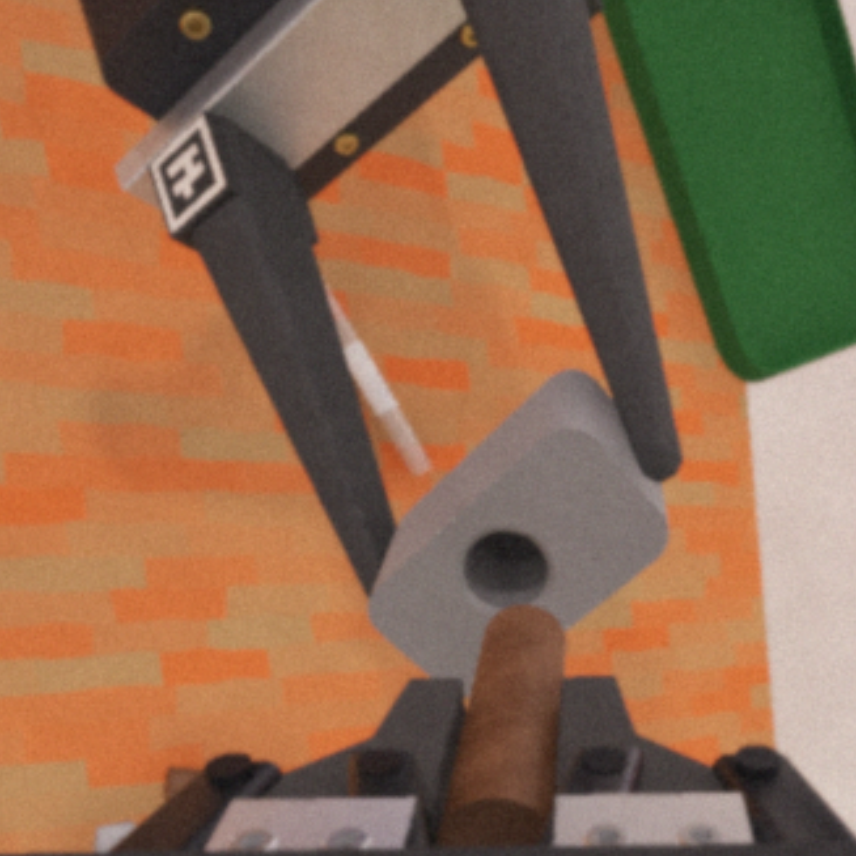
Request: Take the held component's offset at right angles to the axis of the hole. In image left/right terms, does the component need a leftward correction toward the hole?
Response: Yes

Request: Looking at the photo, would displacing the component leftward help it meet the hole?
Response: Yes

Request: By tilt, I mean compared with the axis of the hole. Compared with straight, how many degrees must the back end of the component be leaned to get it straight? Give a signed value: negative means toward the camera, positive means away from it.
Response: +5°

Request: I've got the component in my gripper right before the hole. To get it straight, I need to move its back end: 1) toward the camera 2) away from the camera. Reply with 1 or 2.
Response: 2

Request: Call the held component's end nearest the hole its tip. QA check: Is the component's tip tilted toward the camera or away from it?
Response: The tip is tilted 5° away from the camera.

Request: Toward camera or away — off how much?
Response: 2.9 mm away from the camera.

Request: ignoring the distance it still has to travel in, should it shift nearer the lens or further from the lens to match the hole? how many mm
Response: nearer the lens, 2.9 mm
